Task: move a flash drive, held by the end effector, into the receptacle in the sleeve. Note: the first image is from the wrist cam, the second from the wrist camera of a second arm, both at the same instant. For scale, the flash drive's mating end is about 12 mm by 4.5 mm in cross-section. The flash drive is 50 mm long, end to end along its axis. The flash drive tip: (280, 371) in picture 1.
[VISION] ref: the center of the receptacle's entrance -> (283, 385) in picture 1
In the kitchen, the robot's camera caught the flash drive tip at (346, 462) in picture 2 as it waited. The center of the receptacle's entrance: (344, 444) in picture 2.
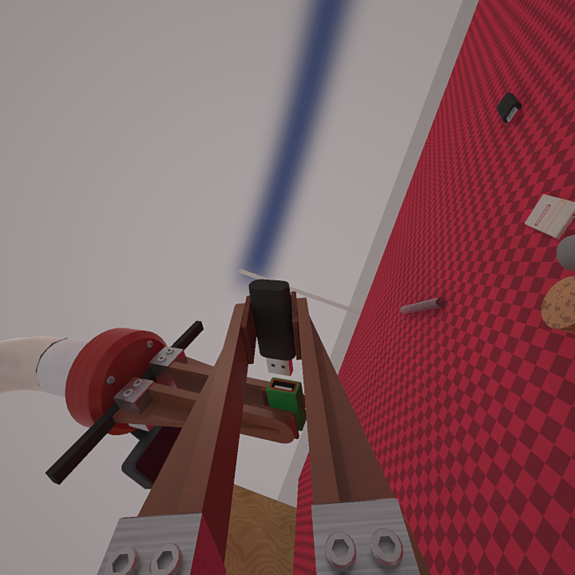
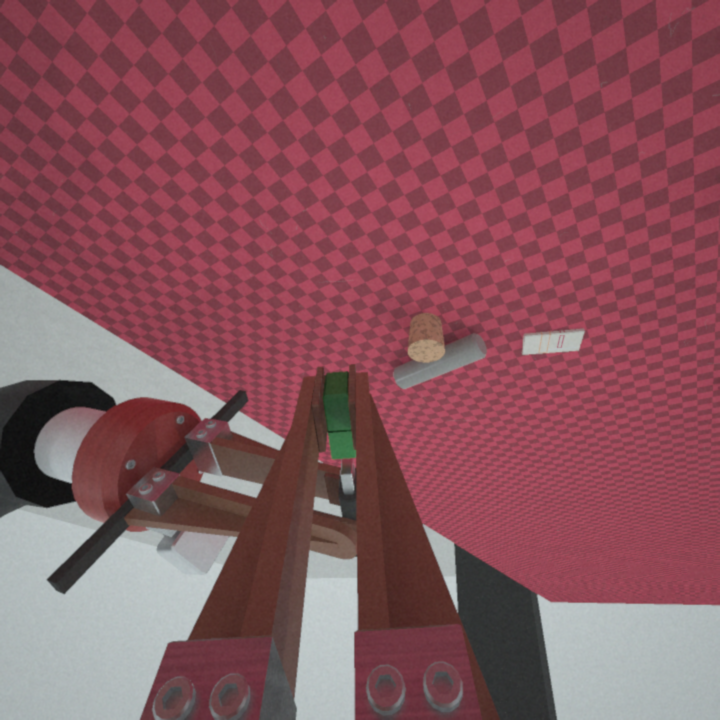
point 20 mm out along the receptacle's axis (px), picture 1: (277, 356)
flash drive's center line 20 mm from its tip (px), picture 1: (276, 340)
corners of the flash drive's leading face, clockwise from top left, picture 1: (271, 366), (293, 370), (290, 376), (268, 372)
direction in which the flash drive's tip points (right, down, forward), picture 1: [0.10, 0.87, 0.48]
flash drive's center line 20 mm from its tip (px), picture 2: (351, 496)
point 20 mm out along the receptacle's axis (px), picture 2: (349, 481)
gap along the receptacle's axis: 10 mm
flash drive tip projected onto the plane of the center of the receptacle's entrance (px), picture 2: (344, 444)
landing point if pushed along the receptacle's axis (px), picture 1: (283, 385)

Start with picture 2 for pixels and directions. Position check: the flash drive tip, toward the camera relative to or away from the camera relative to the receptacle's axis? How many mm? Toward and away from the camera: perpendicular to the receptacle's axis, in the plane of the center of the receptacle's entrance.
0 mm

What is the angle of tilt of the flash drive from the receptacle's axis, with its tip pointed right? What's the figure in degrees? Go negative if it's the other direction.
-1

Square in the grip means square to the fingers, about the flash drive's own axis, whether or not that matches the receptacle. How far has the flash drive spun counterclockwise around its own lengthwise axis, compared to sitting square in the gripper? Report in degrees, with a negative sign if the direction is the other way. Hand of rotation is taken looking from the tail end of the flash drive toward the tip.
-20

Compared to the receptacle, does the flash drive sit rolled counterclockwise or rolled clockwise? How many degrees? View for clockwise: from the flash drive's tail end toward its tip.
2 degrees counterclockwise

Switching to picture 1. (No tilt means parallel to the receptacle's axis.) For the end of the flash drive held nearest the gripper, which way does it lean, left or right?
right
